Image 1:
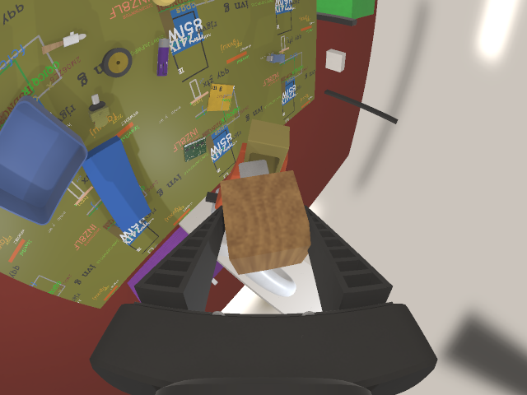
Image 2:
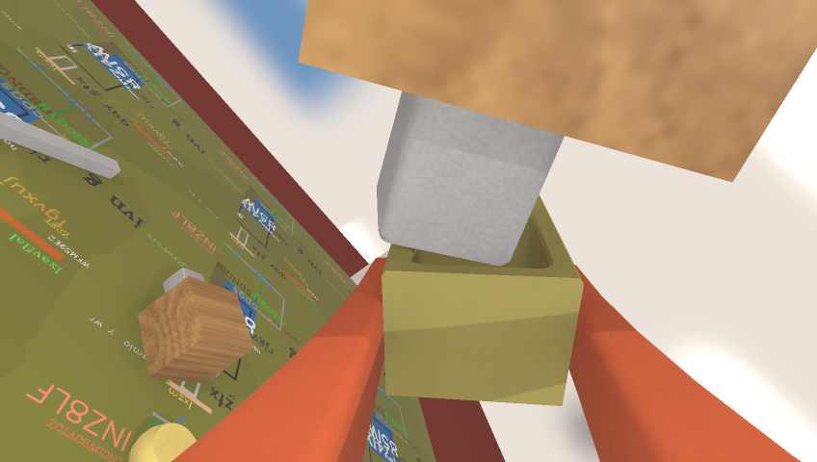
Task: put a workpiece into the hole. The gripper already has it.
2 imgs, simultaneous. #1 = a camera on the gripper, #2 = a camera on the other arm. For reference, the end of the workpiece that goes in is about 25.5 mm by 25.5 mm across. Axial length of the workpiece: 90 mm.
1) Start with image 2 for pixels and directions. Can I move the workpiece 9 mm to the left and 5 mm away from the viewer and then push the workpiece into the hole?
Not yet. That move goes the wrong way. Tilt the workpiece's tail end 16° to the left, pivoting on its tip. Turn it 10° clockwise, as seen from its tail end. Move the workpiece 9 mm to the right and 5 mm away from the viewer. Then guide it straight in.

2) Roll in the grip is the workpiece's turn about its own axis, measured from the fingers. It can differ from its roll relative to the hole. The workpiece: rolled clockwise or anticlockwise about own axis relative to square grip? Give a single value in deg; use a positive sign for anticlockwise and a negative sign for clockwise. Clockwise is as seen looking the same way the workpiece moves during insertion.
0
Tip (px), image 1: (252,169)
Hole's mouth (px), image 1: (262,164)
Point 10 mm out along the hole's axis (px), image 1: (261,173)
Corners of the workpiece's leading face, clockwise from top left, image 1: (238,163), (265,159), (265,174), (241,178)
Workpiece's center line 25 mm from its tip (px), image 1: (257,191)
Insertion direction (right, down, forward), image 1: [0.10, -0.84, 0.53]
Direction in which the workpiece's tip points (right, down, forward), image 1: [-0.18, -0.86, 0.48]
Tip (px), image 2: (436,225)
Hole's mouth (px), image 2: (476,234)
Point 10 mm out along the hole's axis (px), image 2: (479,191)
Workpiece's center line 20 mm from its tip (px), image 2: (468,131)
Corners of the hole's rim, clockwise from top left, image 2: (419,209), (531,213), (553,267), (409,262)
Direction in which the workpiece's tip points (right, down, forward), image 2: [-0.27, 0.87, 0.42]
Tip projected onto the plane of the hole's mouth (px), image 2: (436,242)
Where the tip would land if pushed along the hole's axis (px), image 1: (253,166)
